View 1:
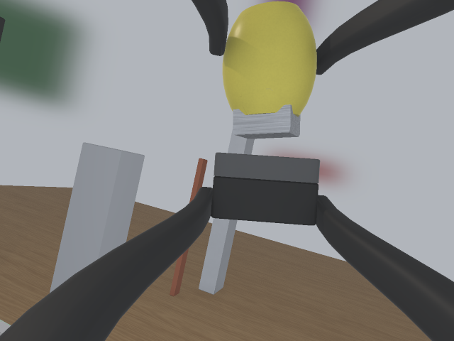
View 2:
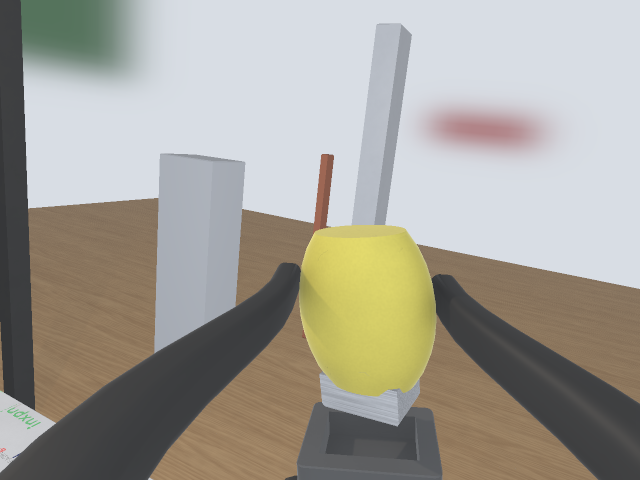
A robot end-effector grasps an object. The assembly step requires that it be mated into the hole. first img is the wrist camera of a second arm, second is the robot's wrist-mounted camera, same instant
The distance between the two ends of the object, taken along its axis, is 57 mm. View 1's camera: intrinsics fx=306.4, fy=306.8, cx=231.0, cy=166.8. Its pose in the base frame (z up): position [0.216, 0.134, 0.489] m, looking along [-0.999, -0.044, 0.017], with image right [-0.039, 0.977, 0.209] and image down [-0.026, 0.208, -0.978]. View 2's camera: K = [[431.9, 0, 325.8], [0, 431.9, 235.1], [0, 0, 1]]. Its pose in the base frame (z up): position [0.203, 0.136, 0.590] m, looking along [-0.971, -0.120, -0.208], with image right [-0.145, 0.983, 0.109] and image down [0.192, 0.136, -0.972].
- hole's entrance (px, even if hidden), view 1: (264, 158)

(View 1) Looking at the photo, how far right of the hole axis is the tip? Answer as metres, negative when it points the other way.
+0.0003
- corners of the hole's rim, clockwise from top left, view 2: (328, 411), (415, 416), (419, 460), (319, 453)

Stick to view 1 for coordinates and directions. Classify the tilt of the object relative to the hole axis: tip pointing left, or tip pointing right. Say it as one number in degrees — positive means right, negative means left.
+3
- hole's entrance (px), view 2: (370, 433)
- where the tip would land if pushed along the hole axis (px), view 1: (265, 158)

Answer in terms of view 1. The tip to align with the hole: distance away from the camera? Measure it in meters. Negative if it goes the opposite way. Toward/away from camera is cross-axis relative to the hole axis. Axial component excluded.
-0.0020

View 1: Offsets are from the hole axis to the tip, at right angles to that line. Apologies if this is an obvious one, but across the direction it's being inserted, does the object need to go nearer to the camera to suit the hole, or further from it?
nearer
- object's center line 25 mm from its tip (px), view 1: (267, 82)

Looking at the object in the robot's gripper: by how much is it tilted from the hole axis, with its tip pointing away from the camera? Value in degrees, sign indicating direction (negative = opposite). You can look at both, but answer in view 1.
0

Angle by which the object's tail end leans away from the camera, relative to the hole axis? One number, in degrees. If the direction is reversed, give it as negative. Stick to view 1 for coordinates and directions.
0
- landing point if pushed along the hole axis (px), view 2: (371, 430)
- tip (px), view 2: (371, 401)

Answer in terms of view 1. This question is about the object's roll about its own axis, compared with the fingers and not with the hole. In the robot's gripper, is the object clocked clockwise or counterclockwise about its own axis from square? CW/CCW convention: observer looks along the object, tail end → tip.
clockwise
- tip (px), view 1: (267, 135)
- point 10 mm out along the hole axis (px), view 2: (369, 406)

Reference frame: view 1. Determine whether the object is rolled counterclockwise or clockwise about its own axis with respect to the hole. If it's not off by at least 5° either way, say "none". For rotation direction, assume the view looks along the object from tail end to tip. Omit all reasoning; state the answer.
clockwise

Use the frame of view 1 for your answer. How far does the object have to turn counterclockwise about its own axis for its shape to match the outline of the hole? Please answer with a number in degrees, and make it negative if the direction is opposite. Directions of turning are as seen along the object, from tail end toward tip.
+23
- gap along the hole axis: 0.0104 m

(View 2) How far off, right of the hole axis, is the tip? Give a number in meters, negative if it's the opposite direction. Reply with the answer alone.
+0.0005
